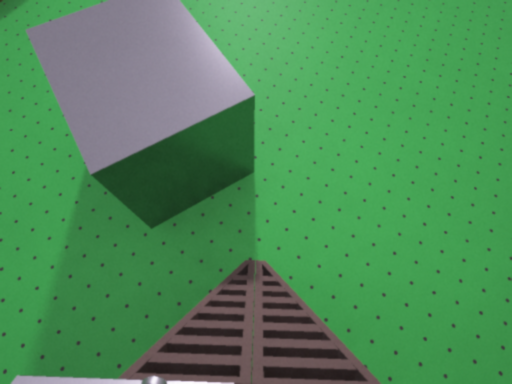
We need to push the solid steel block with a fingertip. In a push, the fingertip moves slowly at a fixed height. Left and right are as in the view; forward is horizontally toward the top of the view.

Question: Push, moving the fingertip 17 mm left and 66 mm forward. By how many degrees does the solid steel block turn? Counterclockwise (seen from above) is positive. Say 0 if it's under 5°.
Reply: 19

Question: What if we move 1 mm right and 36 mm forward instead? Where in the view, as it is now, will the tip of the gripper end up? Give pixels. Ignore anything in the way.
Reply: [256, 181]

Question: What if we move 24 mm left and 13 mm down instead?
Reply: [197, 273]

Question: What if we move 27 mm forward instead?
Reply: [255, 200]
